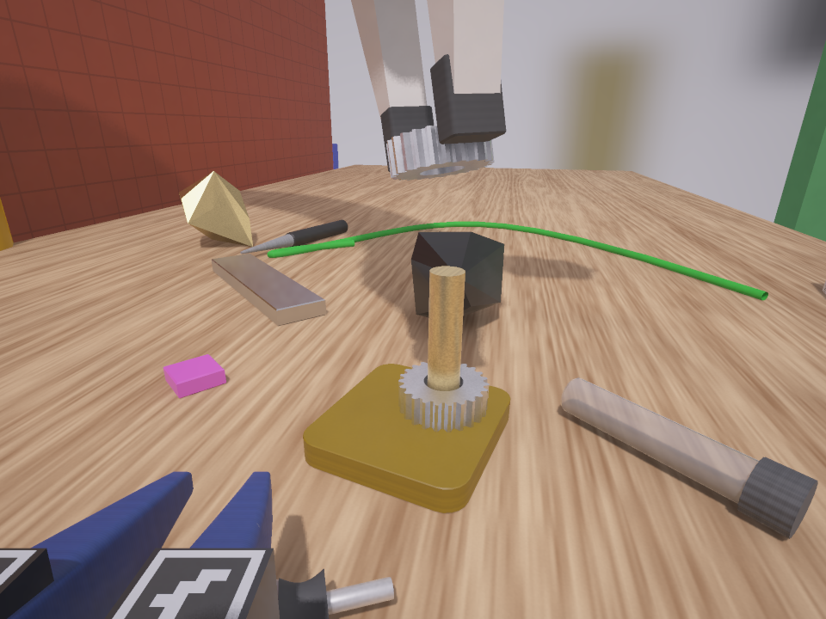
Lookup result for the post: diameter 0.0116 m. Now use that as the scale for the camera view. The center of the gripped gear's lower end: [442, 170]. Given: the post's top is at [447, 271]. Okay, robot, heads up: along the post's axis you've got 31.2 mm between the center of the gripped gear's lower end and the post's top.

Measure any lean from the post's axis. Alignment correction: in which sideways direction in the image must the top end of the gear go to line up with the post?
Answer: Right
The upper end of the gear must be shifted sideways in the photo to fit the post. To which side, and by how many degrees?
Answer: Right, 9°
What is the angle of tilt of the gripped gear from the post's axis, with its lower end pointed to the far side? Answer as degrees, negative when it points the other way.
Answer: -12
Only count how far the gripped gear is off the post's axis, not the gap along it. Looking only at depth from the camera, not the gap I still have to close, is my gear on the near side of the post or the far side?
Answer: It's on the far side.
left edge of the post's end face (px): [429, 270]
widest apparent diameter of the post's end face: 36 px
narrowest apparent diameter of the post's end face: 10 px
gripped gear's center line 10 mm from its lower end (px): [438, 137]
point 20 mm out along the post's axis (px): [449, 209]
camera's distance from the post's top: 15.4 cm
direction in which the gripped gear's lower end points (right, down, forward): [0.14, 0.98, 0.15]
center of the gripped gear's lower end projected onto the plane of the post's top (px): [439, 267]
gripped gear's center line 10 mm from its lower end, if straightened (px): [443, 136]
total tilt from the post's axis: 15°
